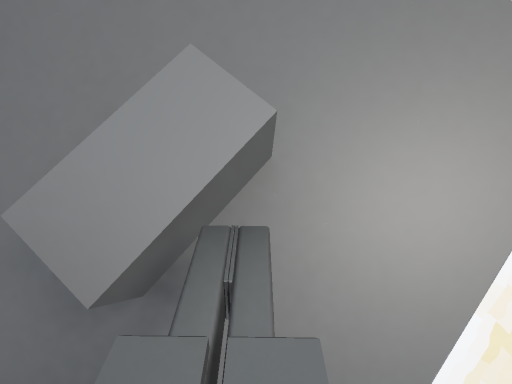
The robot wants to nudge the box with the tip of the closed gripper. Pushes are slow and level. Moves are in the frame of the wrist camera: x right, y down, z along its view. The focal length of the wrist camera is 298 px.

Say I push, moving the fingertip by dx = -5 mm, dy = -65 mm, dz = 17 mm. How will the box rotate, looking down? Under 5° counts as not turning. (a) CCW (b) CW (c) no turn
a

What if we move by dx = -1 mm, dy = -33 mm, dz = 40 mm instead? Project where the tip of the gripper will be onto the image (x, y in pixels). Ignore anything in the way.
(239, 174)

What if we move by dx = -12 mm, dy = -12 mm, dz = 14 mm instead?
(213, 212)
